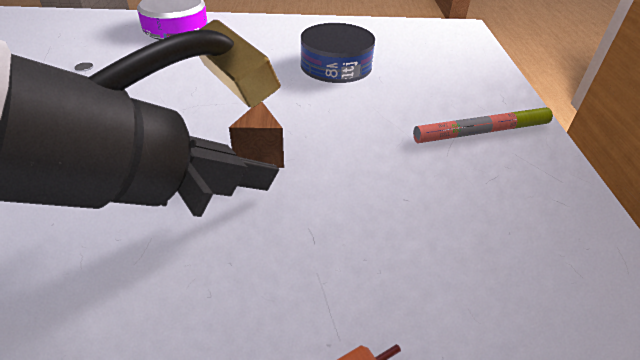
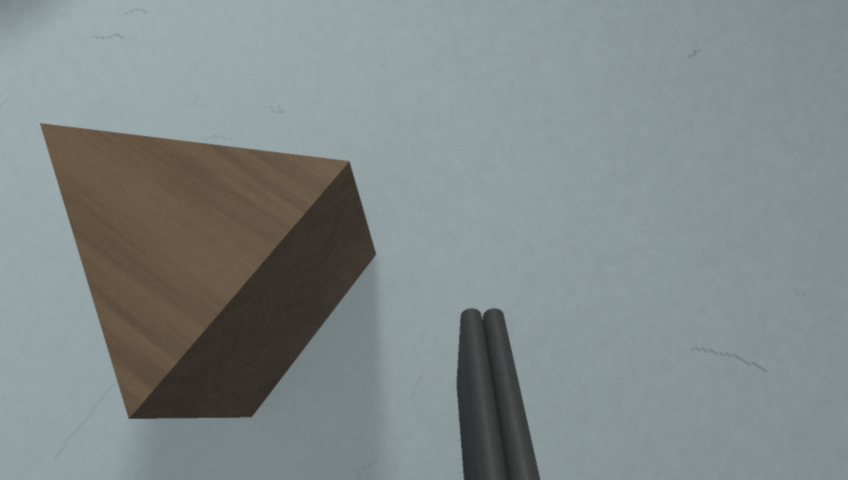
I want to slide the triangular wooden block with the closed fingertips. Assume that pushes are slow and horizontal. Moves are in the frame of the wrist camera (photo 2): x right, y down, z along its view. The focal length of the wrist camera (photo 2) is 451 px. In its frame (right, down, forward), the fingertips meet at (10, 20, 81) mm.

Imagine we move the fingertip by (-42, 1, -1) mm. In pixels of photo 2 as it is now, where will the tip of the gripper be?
(244, 354)

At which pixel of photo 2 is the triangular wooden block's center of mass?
(232, 266)

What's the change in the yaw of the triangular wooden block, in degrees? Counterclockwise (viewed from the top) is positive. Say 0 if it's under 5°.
-23

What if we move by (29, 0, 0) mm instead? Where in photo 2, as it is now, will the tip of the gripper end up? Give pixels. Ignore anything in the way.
(640, 348)

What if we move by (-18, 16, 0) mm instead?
(375, 436)
